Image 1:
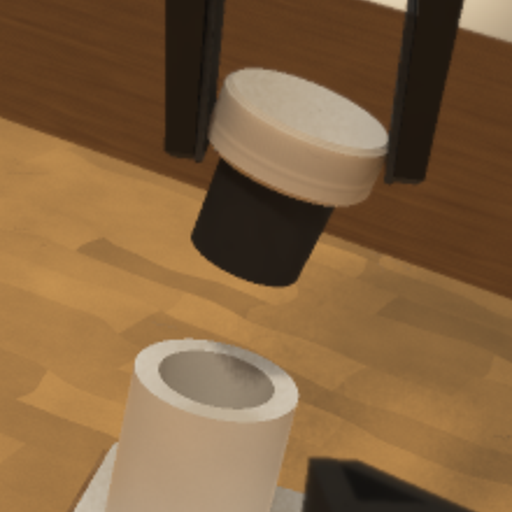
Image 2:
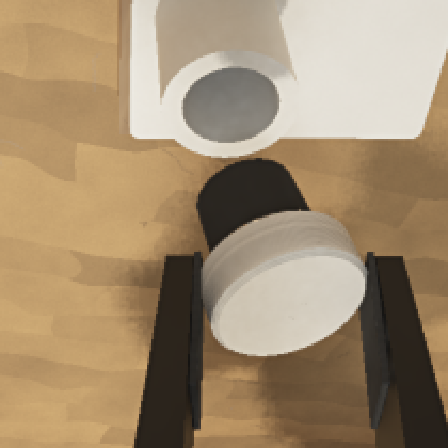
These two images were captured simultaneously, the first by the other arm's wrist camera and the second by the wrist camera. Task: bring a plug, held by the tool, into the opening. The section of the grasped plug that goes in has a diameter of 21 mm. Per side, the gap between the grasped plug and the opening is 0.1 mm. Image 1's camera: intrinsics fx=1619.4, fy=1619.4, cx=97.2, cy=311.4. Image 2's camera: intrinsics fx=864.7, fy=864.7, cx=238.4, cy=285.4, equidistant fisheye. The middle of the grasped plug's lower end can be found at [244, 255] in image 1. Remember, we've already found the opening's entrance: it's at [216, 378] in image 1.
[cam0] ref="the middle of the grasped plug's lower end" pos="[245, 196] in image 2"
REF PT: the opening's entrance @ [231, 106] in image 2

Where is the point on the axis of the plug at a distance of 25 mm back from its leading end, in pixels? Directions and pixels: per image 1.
[301, 127]
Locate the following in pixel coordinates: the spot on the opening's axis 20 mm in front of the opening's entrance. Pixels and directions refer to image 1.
[239, 279]
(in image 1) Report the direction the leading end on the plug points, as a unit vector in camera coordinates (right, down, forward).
[-0.34, 0.83, 0.45]
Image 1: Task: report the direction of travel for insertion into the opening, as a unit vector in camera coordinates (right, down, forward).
[-0.17, 0.89, 0.43]
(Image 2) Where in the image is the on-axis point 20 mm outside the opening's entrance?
[241, 170]
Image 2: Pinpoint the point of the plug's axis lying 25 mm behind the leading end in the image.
[286, 292]
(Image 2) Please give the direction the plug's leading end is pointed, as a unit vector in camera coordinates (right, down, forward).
[-0.29, -0.75, 0.59]
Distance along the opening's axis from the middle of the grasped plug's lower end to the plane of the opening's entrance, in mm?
25.4 mm
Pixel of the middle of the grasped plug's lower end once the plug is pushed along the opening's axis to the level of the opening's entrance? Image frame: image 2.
[231, 113]
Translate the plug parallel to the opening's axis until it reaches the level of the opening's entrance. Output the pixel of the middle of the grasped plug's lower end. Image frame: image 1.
[215, 383]
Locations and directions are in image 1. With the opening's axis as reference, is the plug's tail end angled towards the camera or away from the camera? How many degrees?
towards, 0.4 degrees
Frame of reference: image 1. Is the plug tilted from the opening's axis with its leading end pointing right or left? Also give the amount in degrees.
left, 10.2 degrees
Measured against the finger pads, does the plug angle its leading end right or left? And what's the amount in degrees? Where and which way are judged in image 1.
left, 16.7 degrees
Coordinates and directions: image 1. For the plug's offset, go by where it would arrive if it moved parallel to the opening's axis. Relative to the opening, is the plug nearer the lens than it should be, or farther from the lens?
Nearer
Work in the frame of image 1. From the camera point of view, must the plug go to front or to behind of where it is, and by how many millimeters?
To behind, 1.9 mm
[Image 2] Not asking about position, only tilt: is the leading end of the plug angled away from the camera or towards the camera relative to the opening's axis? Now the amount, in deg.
towards, 1.5 degrees
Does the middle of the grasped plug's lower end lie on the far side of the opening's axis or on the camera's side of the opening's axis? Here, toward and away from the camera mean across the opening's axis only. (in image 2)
far side
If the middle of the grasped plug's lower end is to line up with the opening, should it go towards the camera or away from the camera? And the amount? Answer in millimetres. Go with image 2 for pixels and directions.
towards, 1.9 mm
